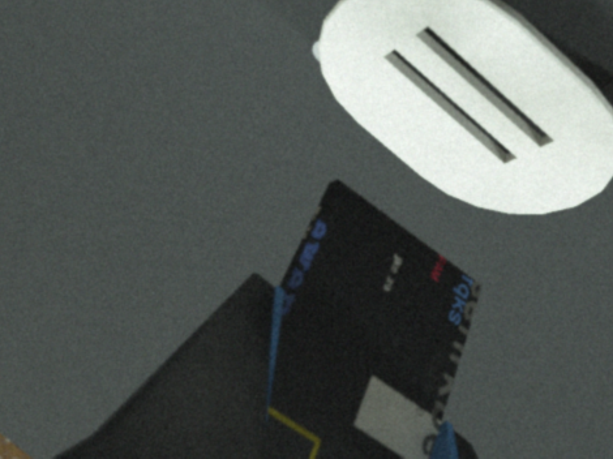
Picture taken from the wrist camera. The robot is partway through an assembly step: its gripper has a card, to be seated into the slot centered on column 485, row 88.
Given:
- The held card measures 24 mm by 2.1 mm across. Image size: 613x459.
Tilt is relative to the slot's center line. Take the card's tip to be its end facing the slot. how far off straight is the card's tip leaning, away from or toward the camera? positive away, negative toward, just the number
-10°
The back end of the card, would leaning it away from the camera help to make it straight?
No
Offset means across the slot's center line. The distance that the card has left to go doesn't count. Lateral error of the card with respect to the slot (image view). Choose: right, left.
Left
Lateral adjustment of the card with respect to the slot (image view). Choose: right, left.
Right
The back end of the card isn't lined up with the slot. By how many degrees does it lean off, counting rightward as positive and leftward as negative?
-3°
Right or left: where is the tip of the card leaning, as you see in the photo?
right
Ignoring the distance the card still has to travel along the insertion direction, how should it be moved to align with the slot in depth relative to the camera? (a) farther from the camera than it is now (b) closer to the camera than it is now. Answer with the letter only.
b
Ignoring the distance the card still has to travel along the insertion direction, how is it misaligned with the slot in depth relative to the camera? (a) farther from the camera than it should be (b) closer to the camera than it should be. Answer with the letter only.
a
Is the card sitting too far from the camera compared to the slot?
Yes
